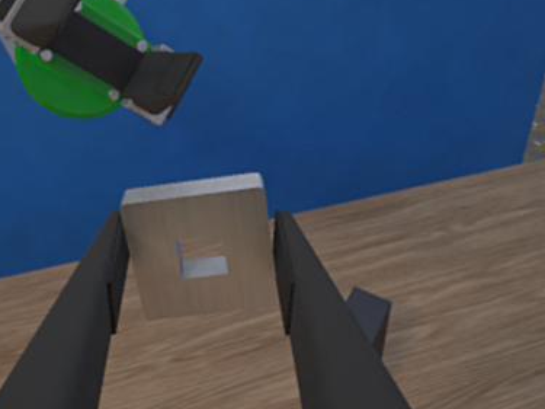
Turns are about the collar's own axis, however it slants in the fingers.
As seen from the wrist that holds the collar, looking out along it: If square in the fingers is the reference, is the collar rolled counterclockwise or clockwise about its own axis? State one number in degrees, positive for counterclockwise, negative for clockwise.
9
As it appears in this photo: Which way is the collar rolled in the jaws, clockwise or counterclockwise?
counterclockwise
